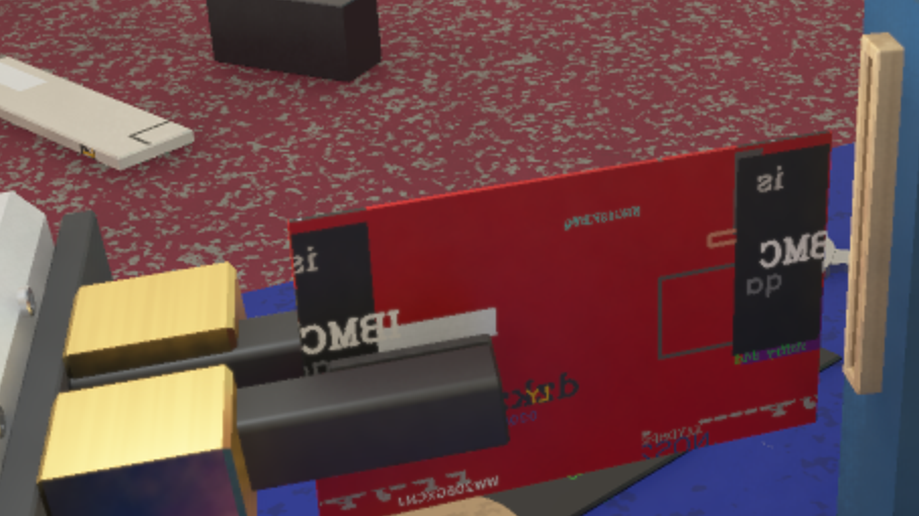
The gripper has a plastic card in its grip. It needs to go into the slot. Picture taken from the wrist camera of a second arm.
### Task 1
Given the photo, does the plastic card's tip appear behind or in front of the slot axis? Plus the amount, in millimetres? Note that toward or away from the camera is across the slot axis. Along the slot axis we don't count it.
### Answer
behind, 8.0 mm
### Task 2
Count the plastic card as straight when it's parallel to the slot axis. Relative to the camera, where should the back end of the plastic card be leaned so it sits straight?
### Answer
Away from the camera
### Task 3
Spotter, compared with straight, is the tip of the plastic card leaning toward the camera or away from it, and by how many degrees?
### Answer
Away from the camera, 9°
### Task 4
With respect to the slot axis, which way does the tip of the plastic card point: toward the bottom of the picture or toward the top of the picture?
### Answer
up
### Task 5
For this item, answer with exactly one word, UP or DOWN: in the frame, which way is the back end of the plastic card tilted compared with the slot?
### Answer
DOWN
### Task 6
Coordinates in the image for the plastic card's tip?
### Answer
[823, 282]
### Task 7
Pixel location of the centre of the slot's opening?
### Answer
[858, 222]
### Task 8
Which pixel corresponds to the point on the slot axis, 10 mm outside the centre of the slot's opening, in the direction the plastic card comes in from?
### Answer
[798, 228]
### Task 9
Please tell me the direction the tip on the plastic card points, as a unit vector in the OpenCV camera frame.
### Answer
[0.95, -0.17, 0.27]
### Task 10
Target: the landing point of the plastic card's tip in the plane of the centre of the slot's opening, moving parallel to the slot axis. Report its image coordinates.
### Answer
[849, 279]
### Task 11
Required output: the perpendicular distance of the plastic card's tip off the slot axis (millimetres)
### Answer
12.1 mm
